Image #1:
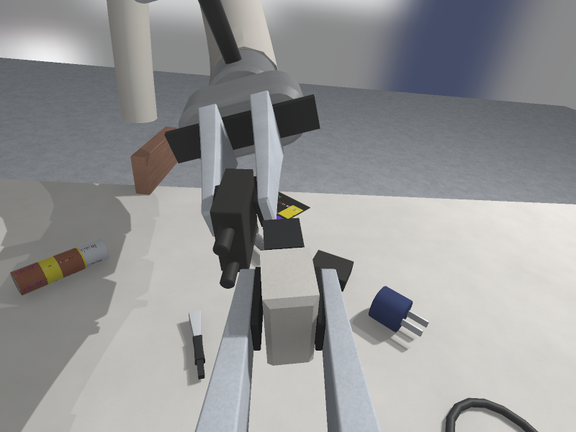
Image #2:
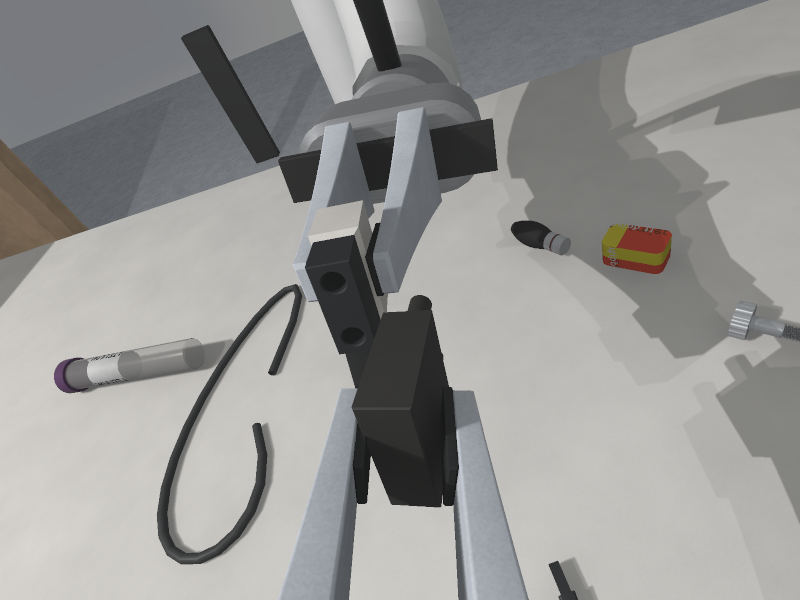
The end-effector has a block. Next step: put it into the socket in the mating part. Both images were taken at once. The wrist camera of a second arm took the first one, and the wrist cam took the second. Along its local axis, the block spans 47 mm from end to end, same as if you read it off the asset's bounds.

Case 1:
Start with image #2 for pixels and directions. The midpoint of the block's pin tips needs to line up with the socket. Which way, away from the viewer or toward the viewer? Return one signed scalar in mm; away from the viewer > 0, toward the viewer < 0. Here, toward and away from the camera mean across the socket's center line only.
-3.5

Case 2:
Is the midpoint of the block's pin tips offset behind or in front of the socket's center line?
Behind

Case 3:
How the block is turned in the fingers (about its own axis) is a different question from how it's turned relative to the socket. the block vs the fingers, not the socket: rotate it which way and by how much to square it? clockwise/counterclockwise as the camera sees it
clockwise, 13°

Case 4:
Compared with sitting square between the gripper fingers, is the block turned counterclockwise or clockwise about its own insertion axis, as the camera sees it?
Counterclockwise

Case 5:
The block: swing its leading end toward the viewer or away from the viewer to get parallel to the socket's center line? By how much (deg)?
2° away

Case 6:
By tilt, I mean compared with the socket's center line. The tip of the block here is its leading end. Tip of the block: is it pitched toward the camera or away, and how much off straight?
Toward, 2°

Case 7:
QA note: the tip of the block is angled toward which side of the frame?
Right

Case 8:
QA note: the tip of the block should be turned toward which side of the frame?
Left

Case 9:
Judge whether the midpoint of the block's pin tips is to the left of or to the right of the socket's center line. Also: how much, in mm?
25.9 mm right

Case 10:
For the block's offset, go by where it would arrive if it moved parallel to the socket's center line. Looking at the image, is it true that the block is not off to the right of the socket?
No
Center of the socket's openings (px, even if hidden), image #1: (281, 251)
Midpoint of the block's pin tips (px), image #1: (223, 269)
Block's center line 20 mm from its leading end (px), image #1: (233, 235)
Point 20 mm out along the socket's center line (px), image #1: (277, 217)
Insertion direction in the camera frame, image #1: [0.10, 0.65, -0.75]
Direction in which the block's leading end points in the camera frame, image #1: [-0.07, 0.66, -0.75]
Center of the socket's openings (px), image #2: (343, 311)
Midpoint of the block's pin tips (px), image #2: (427, 329)
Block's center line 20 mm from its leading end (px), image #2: (417, 377)
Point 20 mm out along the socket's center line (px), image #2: (335, 356)
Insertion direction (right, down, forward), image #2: [0.02, -0.59, 0.80]
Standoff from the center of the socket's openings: 2.1 mm
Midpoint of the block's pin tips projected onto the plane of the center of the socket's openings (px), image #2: (427, 325)
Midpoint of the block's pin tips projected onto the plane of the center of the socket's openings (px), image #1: (223, 273)

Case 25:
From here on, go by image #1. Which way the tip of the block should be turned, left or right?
It should be turned to the right.
